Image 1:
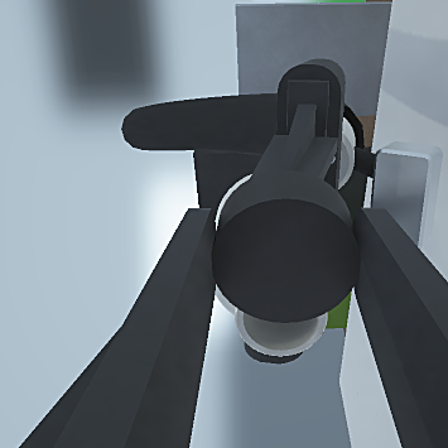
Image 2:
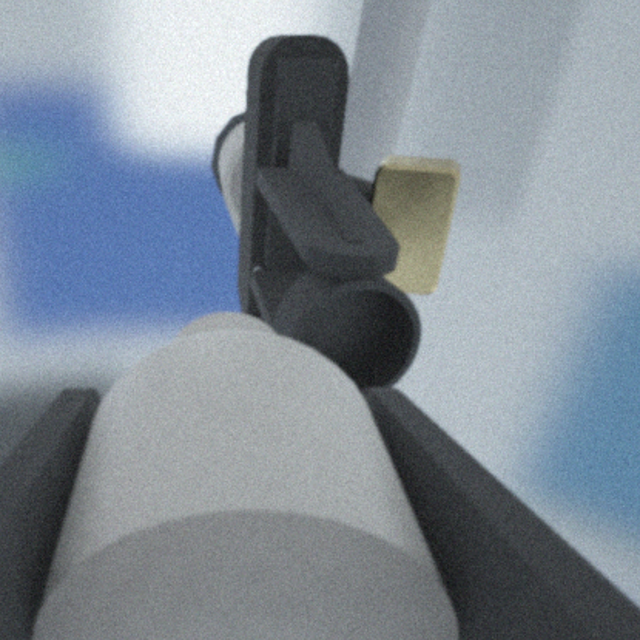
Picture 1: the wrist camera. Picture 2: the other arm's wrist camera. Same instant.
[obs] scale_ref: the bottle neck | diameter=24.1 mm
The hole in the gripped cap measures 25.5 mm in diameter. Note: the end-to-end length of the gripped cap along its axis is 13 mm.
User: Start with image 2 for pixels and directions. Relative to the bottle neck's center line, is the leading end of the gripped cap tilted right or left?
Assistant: right
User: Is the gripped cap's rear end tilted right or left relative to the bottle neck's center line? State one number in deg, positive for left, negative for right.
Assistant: +9
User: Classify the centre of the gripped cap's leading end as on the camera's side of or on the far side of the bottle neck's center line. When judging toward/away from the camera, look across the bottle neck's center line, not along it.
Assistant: far side
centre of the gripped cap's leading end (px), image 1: [284, 230]
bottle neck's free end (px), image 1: [281, 318]
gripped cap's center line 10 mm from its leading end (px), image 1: [285, 255]
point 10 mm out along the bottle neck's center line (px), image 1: [283, 340]
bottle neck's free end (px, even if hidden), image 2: [226, 367]
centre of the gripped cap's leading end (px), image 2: [356, 347]
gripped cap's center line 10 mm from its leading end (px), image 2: [340, 328]
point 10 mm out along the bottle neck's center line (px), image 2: [224, 344]
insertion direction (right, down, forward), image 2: [0.00, 0.53, -0.85]
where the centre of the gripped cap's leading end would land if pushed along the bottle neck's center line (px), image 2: [366, 368]
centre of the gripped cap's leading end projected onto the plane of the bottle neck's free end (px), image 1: [282, 216]
